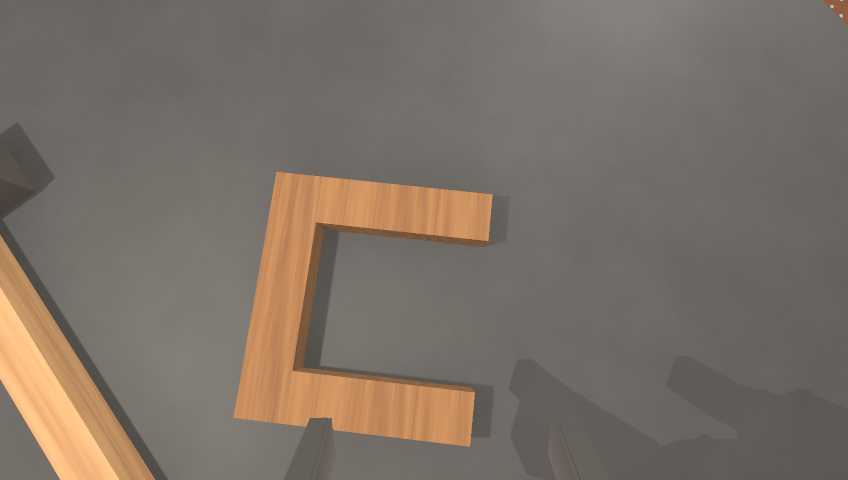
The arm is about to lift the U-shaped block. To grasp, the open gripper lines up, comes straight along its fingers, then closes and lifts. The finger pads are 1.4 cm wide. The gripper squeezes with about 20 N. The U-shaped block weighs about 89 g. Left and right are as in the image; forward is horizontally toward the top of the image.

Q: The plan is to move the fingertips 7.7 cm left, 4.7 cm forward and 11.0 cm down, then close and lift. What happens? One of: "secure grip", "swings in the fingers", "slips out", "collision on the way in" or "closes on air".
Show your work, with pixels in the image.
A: Open fingertips: [233, 293] and [347, 291]
Their height above the table: 1.0 cm
Way in: clear.
The fingers overlap it by 1.4 cm from their tips.
Width at the pads: 2.6 cm
Once gripped, the pads press on it head-on.
Weight: about 89 g
Center of mass: [349, 300]
The pads can hold that.
Answer: secure grip

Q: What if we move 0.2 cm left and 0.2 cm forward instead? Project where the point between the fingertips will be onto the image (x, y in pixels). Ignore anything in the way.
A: [433, 429]

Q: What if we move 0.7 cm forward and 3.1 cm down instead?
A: [439, 392]

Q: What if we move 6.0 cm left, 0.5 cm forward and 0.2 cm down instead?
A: [232, 416]

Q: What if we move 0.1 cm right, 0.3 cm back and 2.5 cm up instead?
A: [450, 476]

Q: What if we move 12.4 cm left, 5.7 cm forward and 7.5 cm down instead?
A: [165, 266]

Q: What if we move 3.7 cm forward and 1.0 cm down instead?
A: [439, 303]

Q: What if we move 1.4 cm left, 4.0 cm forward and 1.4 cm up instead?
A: [388, 289]
